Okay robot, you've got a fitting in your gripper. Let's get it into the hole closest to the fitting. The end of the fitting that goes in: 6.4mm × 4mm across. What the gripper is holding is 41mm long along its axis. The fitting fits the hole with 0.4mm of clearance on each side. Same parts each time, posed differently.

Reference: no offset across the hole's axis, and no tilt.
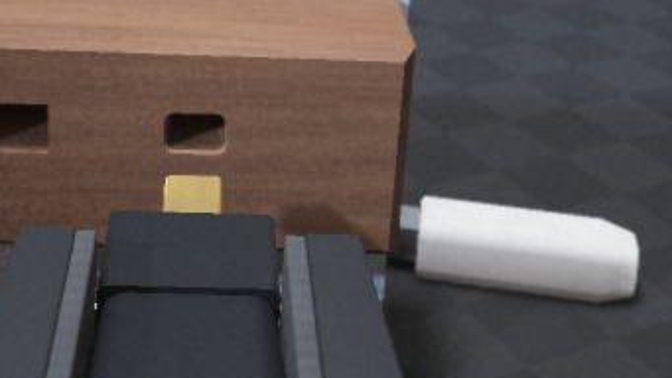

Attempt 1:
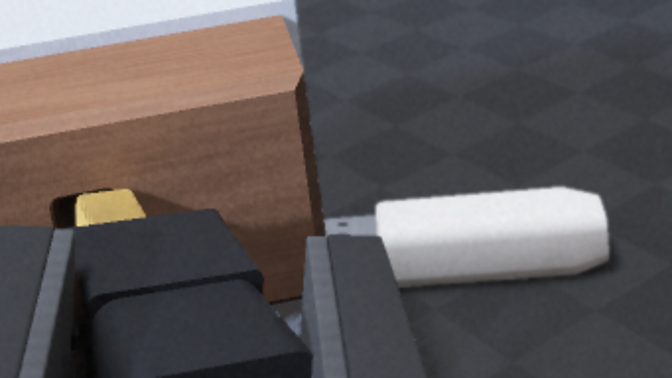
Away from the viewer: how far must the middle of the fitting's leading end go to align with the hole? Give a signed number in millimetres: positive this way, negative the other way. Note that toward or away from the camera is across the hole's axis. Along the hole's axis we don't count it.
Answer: 1
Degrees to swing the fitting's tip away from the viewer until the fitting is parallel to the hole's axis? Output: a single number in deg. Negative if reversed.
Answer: -3
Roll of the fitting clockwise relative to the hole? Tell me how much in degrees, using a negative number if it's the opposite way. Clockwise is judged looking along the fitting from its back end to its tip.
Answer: 11
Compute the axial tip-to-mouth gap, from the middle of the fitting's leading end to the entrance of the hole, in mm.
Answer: 1 mm

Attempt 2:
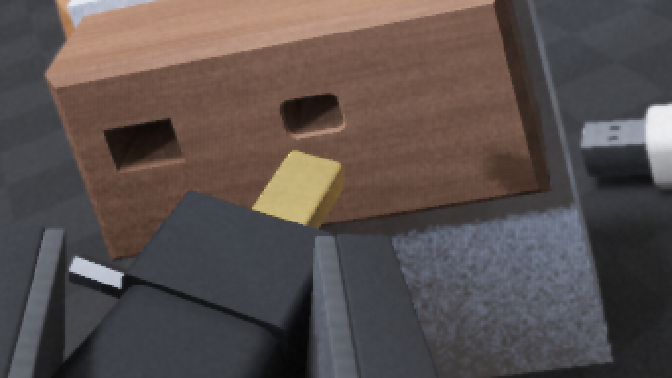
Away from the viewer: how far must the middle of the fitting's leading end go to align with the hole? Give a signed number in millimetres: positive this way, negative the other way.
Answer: 5
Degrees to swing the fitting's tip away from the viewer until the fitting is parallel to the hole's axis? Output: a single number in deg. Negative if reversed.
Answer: 8
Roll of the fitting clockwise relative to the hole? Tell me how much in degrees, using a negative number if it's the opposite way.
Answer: 19
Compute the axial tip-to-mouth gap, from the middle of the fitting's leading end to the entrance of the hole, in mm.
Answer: 19 mm

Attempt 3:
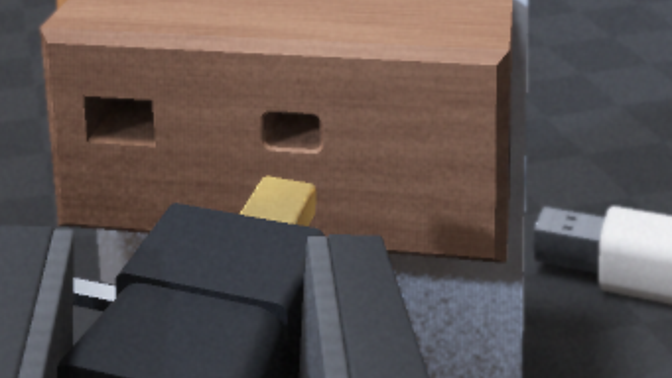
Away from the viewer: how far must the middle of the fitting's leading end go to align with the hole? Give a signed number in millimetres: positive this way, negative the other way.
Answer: 2
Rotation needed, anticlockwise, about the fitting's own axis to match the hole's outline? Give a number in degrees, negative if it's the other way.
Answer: 3
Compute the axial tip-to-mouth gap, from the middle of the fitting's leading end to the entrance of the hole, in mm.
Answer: 17 mm

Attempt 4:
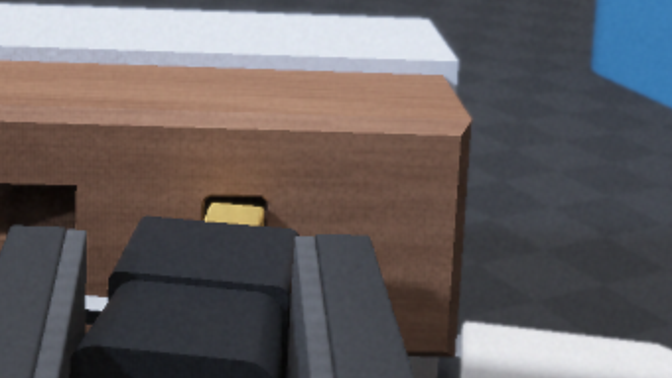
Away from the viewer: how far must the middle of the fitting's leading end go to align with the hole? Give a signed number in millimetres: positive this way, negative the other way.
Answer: 0
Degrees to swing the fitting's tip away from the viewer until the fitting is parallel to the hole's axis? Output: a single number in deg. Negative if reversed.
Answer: 0
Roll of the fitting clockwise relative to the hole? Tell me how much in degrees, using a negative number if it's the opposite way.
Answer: 0
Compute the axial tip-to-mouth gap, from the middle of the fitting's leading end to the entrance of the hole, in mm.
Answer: 1 mm

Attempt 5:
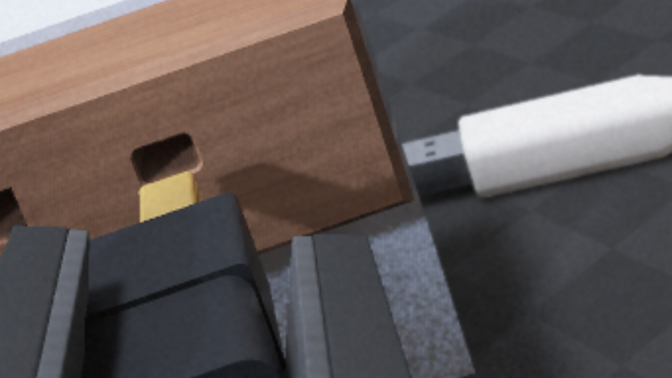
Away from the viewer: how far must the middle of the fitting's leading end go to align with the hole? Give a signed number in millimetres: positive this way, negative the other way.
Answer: 0
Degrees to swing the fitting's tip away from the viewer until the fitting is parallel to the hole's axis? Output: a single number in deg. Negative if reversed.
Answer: 0
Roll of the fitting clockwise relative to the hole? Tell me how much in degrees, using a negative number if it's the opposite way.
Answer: 0
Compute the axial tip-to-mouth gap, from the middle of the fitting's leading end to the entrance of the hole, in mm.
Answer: 7 mm

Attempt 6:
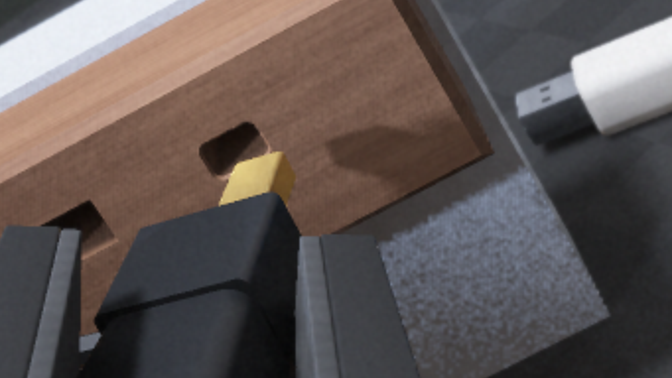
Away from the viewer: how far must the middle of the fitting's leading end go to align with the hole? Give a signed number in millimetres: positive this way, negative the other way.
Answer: 2
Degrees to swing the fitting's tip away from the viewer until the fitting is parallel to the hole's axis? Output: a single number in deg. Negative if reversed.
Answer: 6
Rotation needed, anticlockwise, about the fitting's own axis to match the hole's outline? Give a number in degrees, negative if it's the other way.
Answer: 4
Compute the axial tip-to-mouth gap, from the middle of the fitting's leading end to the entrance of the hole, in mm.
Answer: 9 mm

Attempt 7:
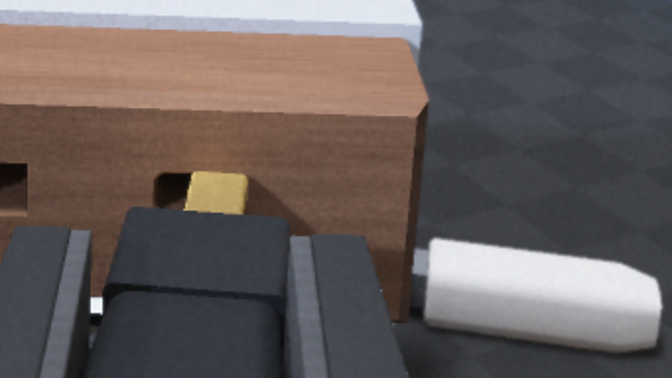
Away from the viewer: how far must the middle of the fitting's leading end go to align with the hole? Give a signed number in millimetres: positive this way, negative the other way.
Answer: 1
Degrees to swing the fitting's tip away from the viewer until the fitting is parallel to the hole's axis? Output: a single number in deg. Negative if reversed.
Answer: 1
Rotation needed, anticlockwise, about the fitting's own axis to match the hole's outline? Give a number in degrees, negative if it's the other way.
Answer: 0
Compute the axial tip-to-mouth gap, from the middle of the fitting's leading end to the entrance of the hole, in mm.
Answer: 0 mm
